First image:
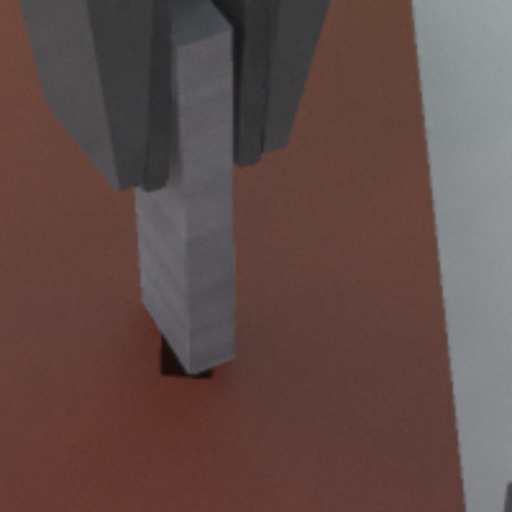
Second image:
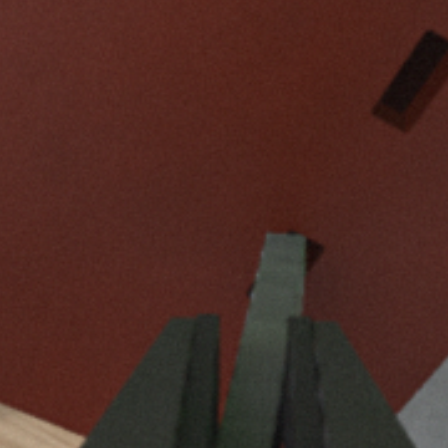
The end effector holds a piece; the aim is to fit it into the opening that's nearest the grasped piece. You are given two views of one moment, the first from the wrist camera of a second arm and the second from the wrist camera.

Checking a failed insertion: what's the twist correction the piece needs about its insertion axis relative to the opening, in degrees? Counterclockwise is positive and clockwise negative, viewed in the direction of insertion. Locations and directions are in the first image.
-28°

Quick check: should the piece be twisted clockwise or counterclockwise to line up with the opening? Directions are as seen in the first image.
clockwise

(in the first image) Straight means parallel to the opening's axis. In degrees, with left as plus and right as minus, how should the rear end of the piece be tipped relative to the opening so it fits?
-6°
